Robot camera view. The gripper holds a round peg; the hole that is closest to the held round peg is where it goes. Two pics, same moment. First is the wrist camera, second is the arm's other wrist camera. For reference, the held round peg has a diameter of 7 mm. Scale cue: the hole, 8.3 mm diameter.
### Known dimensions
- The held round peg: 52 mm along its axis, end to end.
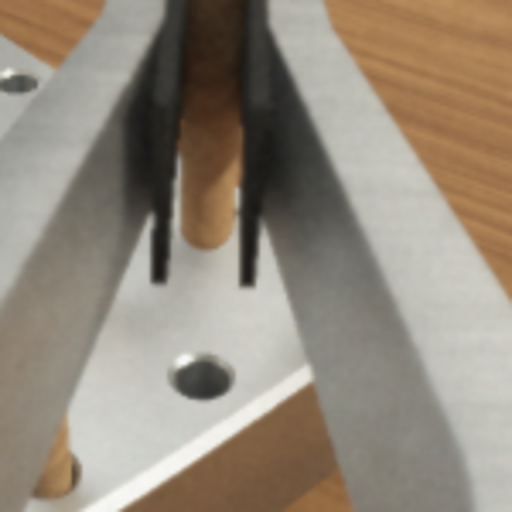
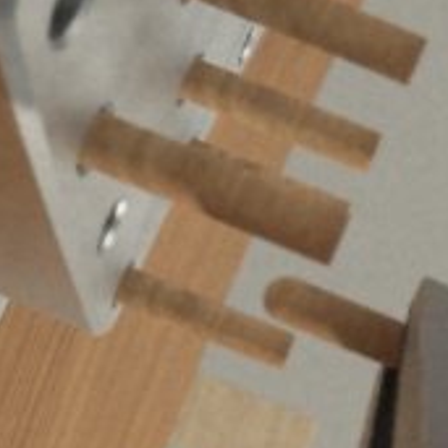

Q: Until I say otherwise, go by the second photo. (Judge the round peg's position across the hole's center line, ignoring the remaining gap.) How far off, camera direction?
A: 1.3 mm too close to the camera.
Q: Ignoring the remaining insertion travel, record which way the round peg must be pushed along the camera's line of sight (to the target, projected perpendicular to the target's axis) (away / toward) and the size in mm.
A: Away, 1.3 mm
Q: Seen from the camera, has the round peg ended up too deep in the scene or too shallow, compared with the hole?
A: Too shallow
